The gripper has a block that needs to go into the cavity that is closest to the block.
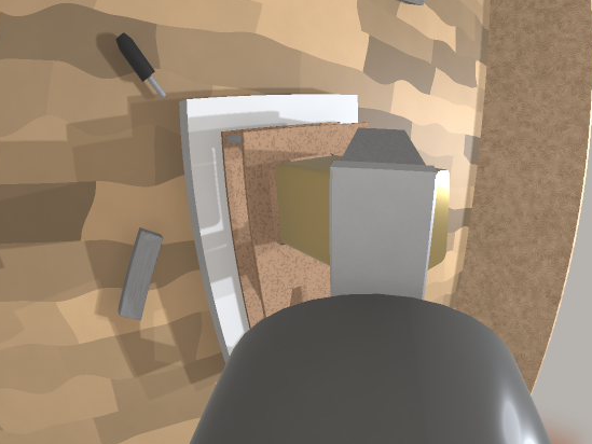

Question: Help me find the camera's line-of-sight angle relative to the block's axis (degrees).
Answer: 37.4
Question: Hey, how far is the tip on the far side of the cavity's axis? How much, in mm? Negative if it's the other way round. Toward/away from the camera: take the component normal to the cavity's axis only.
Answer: -1.0
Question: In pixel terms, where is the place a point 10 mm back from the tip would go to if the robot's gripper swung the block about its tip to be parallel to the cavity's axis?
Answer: (321, 200)
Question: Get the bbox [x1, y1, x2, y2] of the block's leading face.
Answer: [274, 154, 343, 246]
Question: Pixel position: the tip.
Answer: (311, 198)
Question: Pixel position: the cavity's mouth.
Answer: (307, 198)
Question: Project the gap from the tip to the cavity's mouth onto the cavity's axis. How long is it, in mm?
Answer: 6.4 mm
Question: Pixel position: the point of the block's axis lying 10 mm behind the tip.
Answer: (321, 200)
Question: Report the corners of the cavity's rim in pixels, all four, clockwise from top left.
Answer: (268, 162), (337, 152), (340, 227), (276, 247)
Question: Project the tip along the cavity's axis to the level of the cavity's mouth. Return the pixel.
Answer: (306, 196)
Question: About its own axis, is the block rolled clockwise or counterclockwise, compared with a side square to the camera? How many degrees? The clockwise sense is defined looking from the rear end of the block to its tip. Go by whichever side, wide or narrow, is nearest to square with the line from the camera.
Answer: 23.7° counterclockwise
